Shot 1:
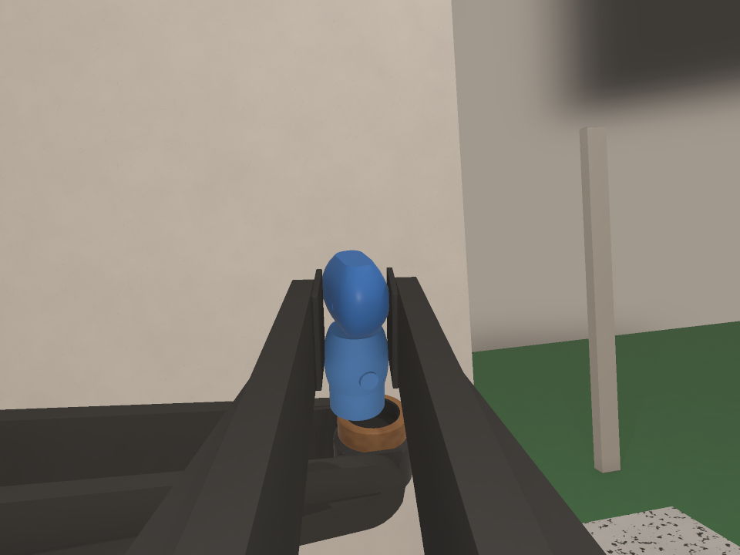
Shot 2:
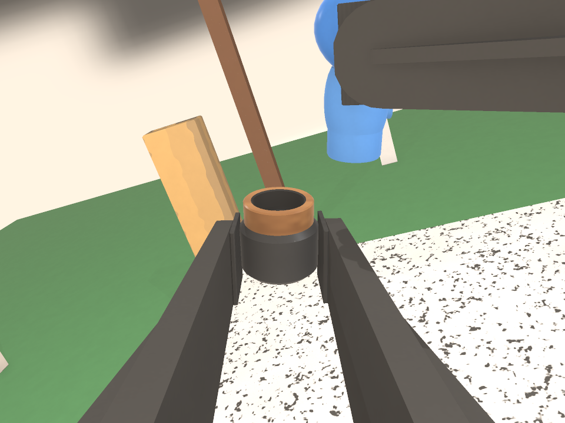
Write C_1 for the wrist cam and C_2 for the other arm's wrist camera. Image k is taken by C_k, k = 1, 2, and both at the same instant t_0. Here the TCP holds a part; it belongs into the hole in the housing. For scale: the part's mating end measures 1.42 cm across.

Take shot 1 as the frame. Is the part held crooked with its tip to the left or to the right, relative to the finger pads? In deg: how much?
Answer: 0 deg
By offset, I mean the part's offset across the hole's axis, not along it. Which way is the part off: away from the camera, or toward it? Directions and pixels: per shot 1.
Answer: toward
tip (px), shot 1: (357, 405)
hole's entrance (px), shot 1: (372, 411)
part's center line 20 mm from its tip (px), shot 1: (355, 336)
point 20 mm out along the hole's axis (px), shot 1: (371, 354)
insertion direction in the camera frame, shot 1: [0.01, 0.93, 0.36]
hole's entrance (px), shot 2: (278, 199)
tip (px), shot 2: (353, 154)
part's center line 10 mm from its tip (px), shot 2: (355, 117)
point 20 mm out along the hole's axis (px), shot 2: (277, 135)
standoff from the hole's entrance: 17.7 mm
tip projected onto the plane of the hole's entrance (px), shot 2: (350, 215)
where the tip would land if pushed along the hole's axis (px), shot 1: (358, 461)
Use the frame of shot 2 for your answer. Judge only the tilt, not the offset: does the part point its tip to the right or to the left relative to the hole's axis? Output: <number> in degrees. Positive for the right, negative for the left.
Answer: 0
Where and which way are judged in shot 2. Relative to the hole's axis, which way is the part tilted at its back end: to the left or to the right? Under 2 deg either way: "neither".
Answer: neither
